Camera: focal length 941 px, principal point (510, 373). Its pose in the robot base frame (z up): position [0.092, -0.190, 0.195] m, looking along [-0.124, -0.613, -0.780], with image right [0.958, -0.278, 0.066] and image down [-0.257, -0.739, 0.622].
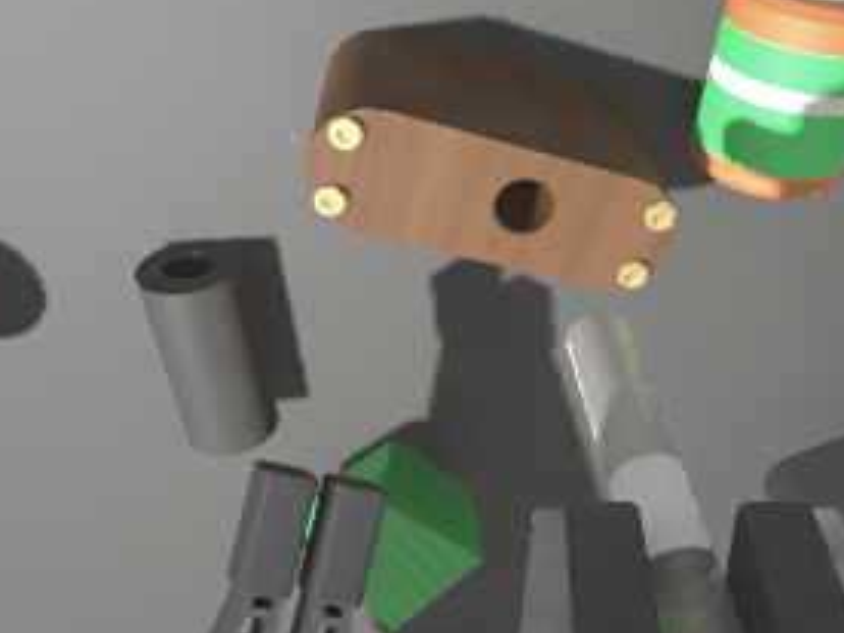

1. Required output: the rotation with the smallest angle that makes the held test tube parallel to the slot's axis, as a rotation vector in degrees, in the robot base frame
[-10, -4, 0]

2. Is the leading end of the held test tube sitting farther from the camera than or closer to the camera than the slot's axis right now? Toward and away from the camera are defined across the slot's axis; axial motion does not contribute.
closer

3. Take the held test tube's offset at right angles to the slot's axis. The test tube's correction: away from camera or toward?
Away from the camera.

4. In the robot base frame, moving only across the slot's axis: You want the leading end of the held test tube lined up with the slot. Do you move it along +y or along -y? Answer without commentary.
-y

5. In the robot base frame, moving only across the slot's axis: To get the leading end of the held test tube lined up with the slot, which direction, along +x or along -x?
-x

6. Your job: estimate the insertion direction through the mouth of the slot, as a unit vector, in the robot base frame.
[0.00, 0.00, -1.00]

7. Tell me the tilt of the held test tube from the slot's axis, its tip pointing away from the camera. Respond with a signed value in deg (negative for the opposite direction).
-9

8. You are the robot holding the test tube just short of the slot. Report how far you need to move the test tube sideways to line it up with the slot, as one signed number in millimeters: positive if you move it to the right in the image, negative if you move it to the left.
-7.5 mm

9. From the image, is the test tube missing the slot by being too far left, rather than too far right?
No

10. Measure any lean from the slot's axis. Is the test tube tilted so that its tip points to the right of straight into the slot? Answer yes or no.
no

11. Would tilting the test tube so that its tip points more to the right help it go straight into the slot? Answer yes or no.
yes
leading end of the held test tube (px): (596, 331)
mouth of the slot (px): (525, 208)
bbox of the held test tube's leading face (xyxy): [568, 310, 625, 352]
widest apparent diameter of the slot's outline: 60 px
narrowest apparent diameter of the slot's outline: 53 px
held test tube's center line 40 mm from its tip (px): (676, 570)
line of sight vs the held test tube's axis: 47°
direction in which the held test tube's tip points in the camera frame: [-0.17, -0.72, 0.67]
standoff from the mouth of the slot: 45.3 mm
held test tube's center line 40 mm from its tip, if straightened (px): (646, 543)
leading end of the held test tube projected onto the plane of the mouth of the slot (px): (562, 185)
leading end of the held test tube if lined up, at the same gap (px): (549, 357)
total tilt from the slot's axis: 10°
